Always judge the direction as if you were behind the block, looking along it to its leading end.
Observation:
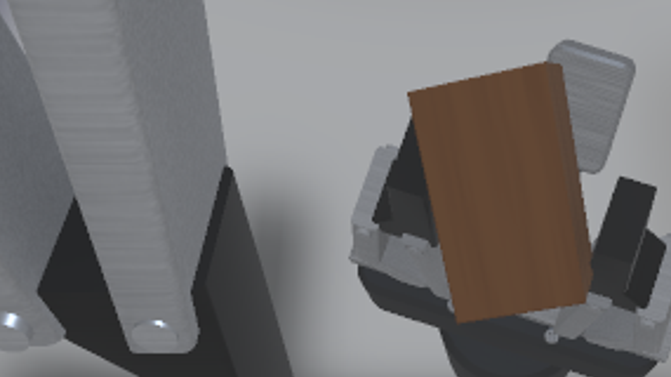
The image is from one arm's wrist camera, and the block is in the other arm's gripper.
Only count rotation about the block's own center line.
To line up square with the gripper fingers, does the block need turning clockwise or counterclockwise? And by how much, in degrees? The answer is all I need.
27 deg counterclockwise
